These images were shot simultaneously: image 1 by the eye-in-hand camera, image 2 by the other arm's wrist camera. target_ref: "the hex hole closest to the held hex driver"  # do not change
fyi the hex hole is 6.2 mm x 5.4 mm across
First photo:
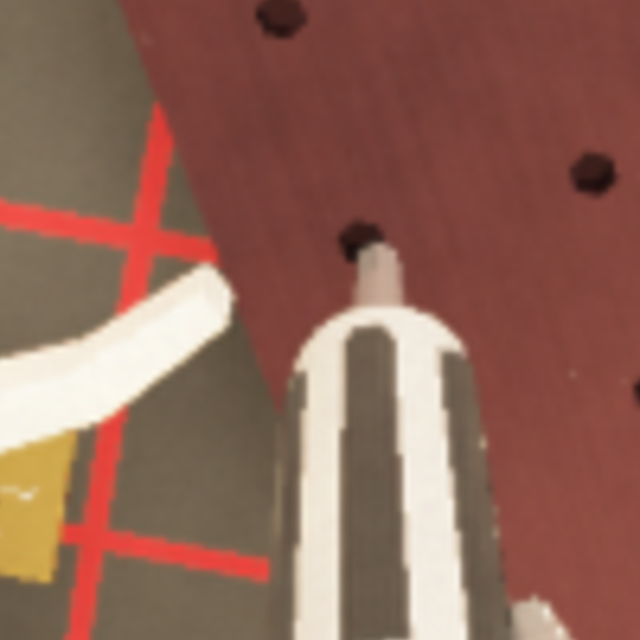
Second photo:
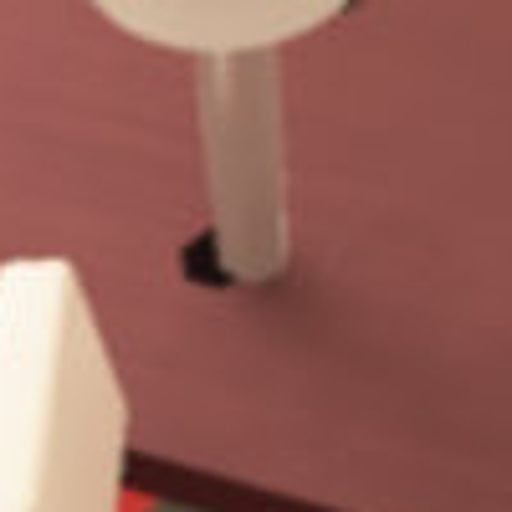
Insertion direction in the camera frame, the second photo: [0.00, 0.45, 0.89]
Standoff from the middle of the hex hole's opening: 0 mm
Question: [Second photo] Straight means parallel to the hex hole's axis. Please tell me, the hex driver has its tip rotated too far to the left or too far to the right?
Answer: Too far to the left.
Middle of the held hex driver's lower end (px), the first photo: x=377, y=262
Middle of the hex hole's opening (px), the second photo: x=215, y=258
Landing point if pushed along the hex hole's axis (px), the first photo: x=378, y=261
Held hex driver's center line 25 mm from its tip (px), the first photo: x=380, y=341
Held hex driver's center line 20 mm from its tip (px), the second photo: x=240, y=102
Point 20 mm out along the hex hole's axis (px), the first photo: x=358, y=299
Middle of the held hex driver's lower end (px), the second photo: x=254, y=255
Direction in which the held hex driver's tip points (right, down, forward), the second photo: [-0.04, 0.46, 0.89]
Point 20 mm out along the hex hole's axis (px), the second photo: x=185, y=108
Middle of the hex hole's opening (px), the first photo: x=362, y=242
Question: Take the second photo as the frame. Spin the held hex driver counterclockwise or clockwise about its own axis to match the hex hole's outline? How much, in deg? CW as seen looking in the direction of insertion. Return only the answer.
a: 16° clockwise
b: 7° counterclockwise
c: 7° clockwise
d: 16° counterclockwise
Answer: d
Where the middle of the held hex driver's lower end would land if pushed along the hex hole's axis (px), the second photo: x=254, y=256
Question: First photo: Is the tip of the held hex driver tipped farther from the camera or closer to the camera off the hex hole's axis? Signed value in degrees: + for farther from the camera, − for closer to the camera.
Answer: -1
